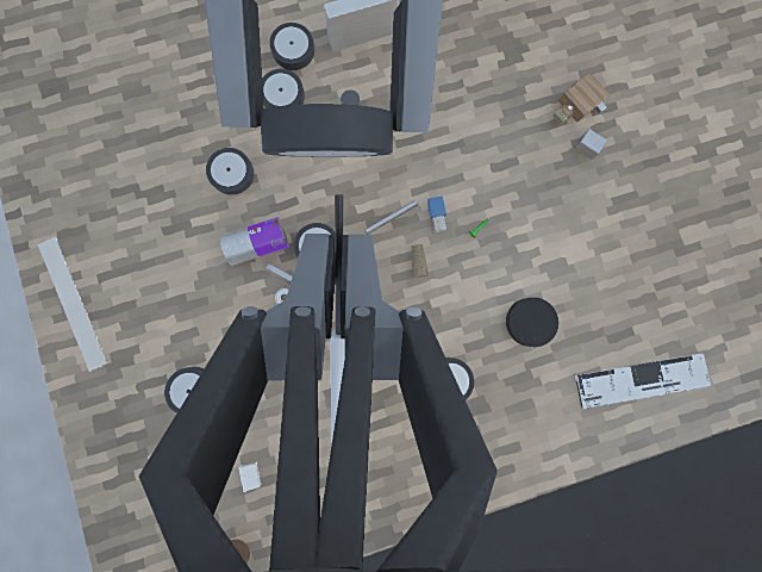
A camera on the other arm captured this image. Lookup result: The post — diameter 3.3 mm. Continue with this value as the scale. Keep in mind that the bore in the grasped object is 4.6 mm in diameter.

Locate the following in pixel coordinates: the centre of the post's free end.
[339, 195]
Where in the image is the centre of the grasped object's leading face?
[328, 154]
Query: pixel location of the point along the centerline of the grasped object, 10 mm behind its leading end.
[327, 125]
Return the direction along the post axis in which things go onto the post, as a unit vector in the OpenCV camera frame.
[-0.03, 0.93, 0.37]
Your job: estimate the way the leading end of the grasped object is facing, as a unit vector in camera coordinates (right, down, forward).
[0.01, 0.97, 0.23]
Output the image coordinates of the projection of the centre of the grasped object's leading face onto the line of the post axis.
[338, 153]
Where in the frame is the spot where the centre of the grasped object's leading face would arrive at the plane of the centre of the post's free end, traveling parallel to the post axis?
[329, 196]
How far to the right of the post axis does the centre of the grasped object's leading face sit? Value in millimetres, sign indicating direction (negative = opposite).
-3.8
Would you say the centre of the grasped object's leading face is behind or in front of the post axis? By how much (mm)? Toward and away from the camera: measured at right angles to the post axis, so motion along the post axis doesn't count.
Unclear from this view: somewhere between 7.0 mm in front and 4.0 mm behind. I'd look again from closer, or from another side.
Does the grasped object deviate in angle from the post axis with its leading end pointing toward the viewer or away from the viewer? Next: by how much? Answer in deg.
9 deg toward
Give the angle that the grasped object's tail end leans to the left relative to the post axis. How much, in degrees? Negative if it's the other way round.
1
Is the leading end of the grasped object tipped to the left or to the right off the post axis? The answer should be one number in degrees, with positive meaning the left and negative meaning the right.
-1
